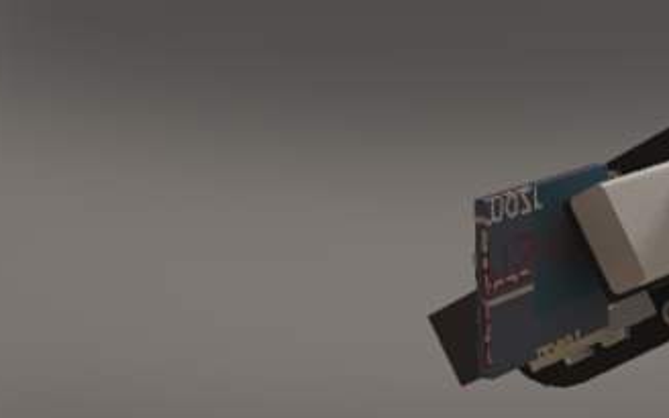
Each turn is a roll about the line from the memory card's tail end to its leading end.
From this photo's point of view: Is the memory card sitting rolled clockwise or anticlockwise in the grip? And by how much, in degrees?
30° clockwise
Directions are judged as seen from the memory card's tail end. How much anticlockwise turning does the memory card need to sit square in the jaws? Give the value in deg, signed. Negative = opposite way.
-30
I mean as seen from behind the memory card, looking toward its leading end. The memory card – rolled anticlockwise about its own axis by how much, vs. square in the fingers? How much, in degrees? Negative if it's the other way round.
30
